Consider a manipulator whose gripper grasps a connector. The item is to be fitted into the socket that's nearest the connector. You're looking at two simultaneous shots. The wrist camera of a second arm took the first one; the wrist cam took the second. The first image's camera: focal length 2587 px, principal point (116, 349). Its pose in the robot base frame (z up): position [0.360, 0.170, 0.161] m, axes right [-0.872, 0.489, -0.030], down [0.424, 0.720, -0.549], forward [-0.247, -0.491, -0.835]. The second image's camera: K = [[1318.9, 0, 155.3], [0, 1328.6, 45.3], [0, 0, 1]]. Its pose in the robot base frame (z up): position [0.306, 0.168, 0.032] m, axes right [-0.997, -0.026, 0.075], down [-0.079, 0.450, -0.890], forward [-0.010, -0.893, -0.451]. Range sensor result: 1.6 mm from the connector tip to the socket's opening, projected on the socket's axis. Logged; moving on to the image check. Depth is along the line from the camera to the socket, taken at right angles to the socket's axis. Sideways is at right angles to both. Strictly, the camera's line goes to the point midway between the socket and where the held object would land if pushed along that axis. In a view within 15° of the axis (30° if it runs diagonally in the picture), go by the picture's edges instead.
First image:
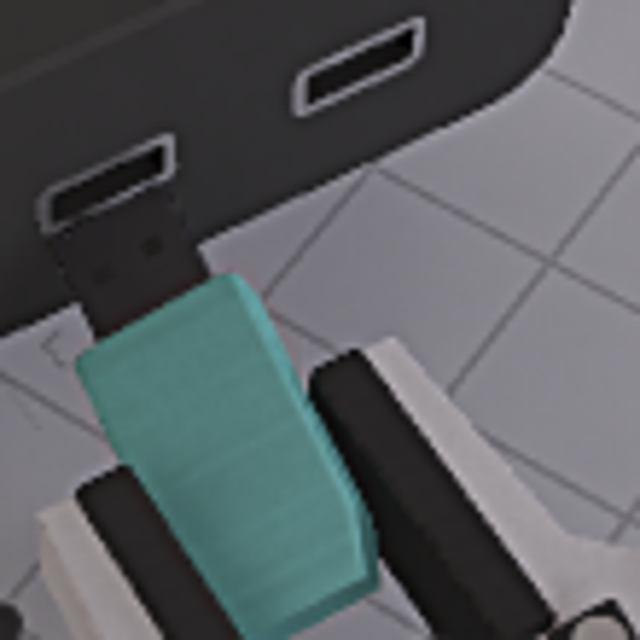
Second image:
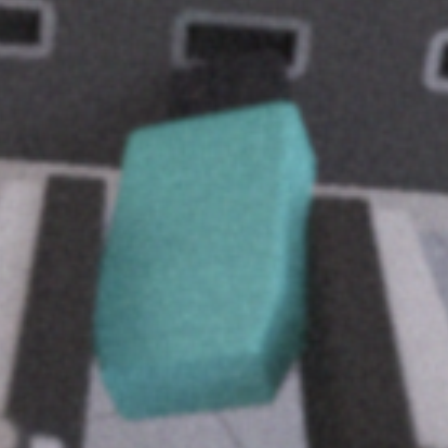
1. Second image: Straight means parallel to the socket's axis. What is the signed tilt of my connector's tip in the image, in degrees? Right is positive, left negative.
7°
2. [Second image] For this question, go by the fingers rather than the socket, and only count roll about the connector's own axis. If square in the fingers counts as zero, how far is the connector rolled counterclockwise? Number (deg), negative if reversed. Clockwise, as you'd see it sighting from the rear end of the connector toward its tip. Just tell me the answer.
23
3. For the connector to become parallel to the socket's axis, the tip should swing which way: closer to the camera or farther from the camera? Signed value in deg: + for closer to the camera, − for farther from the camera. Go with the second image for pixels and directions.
-8
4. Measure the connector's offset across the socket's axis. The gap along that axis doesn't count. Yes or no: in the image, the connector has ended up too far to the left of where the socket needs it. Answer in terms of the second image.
Yes
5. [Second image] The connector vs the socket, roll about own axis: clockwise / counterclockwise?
Counterclockwise
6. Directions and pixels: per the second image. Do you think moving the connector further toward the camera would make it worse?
No
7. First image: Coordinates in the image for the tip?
(110, 217)
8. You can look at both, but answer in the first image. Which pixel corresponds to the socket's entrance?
(107, 184)
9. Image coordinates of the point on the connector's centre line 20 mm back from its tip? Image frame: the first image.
(199, 398)
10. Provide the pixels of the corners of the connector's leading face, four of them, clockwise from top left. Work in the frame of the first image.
(47, 242), (158, 178), (173, 193), (63, 256)
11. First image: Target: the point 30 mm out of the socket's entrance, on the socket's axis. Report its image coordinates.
(275, 421)
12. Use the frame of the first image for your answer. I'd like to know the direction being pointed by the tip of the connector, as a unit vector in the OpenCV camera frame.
[-0.40, -0.84, 0.37]
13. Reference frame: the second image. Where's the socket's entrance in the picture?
(240, 44)
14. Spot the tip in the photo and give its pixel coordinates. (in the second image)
(231, 74)
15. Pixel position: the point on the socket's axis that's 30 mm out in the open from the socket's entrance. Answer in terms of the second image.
(251, 199)
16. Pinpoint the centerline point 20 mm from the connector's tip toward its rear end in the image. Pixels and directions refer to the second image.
(213, 199)
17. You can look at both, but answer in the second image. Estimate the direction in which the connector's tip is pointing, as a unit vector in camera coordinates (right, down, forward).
[0.13, -0.58, 0.81]
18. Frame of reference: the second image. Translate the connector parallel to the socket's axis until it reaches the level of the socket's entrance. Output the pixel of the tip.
(231, 67)
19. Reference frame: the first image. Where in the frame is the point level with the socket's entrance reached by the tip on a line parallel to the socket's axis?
(102, 205)
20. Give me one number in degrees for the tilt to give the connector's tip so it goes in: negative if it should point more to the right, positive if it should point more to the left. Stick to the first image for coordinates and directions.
+8°
